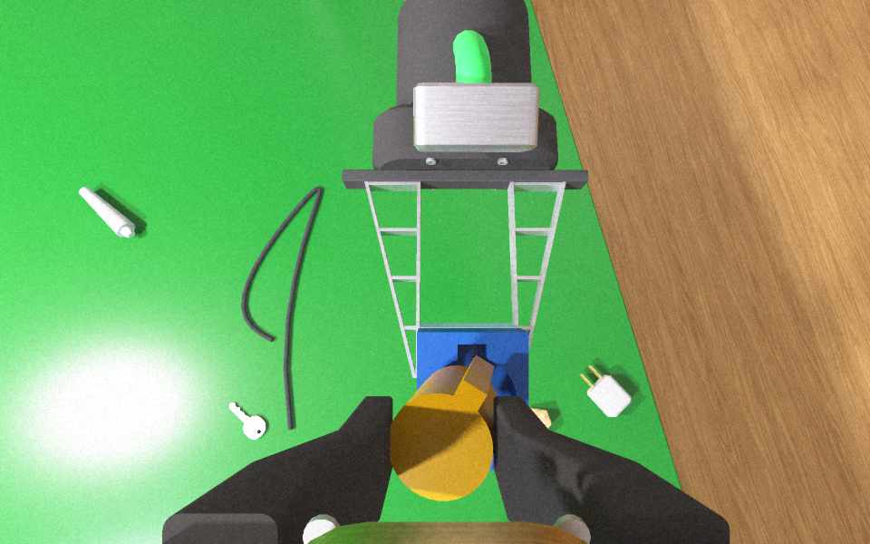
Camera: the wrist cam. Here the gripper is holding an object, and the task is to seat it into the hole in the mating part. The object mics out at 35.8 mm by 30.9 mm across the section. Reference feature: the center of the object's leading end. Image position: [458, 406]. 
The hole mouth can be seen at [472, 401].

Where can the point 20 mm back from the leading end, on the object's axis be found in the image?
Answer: [450, 422]
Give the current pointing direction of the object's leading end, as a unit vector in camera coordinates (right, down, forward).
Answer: [0.16, 0.01, 0.99]
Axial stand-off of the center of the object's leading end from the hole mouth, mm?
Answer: Hard to tell from nearly end-on: about 0 to 14 mm. A look from the side would help.
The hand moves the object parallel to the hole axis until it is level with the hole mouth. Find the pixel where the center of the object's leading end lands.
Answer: [456, 400]
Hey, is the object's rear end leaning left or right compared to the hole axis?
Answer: Left
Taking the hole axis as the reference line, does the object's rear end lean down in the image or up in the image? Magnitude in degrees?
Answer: 0.8° down
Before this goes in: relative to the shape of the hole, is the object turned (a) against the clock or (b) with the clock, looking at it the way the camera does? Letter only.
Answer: b
